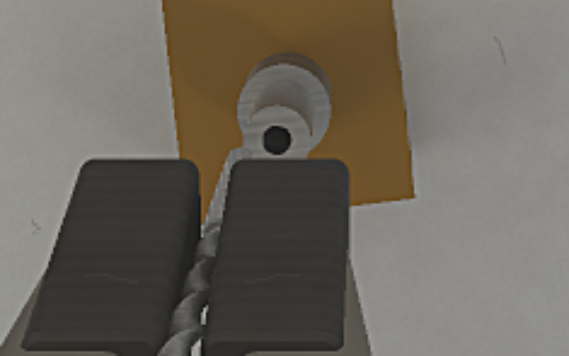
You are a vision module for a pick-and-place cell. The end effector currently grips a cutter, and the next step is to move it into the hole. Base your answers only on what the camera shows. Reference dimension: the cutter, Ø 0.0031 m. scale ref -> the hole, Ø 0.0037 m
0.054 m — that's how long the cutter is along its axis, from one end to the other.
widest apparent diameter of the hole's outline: 30 px
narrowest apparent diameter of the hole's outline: 29 px
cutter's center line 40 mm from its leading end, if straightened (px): (197, 299)

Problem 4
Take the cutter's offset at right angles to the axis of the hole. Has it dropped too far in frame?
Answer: No

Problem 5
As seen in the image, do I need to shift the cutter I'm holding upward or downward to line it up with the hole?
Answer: downward
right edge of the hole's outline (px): (291, 140)
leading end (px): (241, 161)

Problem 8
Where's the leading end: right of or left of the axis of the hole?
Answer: left

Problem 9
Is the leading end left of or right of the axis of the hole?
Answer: left
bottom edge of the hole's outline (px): (276, 155)
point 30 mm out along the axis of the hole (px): (257, 215)
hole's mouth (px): (276, 140)

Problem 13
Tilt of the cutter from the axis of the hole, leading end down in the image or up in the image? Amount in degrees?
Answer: 0 degrees
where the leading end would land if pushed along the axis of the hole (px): (262, 95)

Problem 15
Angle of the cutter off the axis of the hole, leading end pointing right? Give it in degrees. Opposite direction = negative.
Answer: 0
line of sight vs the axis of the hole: 15 degrees
